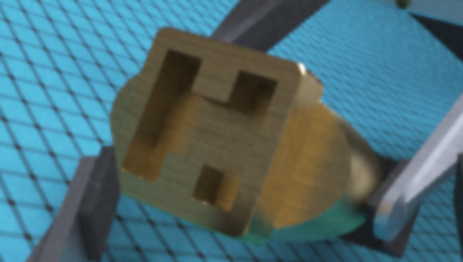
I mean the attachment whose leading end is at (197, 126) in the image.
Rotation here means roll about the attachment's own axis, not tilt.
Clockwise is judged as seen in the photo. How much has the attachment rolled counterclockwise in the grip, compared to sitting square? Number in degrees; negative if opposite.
1
